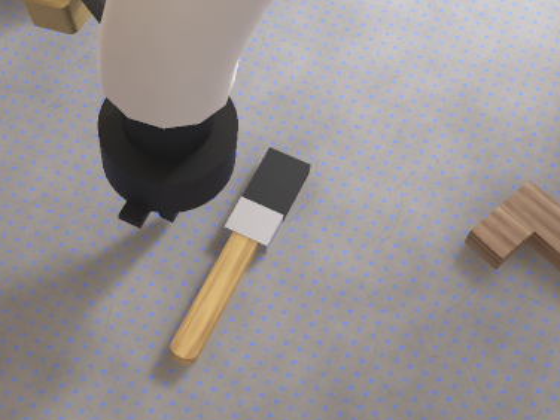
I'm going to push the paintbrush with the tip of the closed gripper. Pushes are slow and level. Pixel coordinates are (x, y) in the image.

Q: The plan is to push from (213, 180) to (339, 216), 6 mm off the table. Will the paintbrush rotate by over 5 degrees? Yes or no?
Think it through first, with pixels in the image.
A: In the image, it goes mostly right.
The center of mass is at (243, 243).
The push's line passes above the center of mass.
Pushing right, above the center of mass, turns it clockwise.
Answer: Yes
